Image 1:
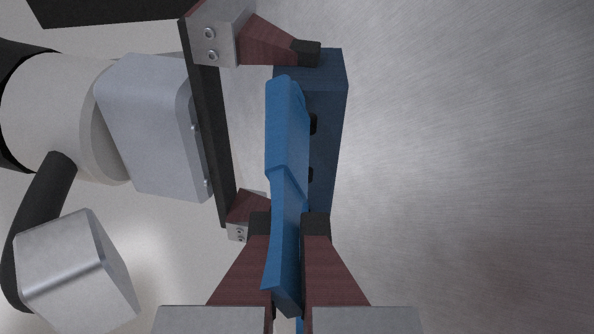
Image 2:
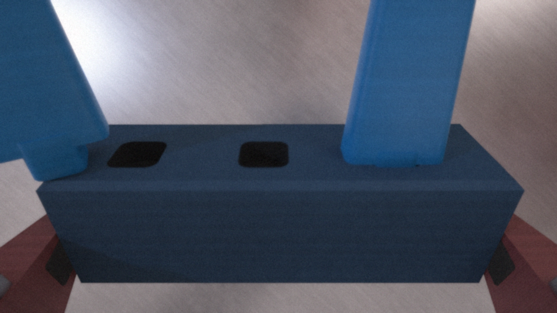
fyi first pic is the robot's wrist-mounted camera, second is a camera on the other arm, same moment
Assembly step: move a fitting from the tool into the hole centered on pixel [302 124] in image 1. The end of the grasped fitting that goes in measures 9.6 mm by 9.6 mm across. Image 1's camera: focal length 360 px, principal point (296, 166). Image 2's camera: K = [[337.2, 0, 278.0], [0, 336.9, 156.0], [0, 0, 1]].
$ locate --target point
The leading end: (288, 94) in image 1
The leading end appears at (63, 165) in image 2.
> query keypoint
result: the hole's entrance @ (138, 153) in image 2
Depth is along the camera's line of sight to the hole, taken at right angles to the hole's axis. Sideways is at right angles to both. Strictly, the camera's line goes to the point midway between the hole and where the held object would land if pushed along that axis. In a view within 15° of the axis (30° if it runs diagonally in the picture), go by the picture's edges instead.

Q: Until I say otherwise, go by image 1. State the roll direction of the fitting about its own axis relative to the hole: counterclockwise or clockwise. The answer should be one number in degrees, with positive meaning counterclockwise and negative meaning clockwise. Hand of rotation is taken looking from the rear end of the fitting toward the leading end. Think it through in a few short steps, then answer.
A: Across its leading end, its midline runs from (277, 98) to (300, 89)
Matched to the hole, that would run from (275, 94) to (301, 94)
So it's rolled about 25° counterclockwise
Final answer: +25
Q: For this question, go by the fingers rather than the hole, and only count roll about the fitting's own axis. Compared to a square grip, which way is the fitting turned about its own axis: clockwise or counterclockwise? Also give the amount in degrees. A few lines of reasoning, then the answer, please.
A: Across its leading end, its midline runs from (277, 98) to (300, 89)
Square in the fingers, that would run from (275, 94) to (301, 94)
So it's rolled about 25° counterclockwise
Final answer: 25 degrees counterclockwise
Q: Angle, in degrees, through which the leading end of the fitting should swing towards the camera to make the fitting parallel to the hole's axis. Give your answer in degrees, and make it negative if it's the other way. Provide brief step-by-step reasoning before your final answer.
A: If it were straight, the fitting would be seen about 33° from end-on
It's seen about 31° from end-on
Its rear end leans 33 - 31 = 2° closer to the camera, so its leading end points farther from the camera
Final answer: +2
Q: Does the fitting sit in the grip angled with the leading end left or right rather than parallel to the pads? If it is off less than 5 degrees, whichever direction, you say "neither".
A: neither
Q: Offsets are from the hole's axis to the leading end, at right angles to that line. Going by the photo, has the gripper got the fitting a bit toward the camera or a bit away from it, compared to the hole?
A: A bit toward the camera, 13.6 mm.
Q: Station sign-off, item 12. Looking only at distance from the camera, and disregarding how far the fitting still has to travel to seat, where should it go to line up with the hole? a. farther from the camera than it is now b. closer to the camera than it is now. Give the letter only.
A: a
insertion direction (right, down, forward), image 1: [0.00, -0.71, 0.71]
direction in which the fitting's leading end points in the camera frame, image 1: [0.00, -0.67, 0.74]
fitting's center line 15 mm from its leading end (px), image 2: (31, 97)
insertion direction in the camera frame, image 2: [0.00, 0.84, 0.54]
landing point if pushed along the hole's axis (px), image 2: (64, 167)
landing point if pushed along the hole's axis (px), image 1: (288, 93)
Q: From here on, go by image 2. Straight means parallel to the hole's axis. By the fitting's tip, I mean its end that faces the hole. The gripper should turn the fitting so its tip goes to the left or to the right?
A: So the tip goes to the left.
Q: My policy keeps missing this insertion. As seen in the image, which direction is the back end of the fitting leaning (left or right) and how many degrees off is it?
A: Left, 2 degrees
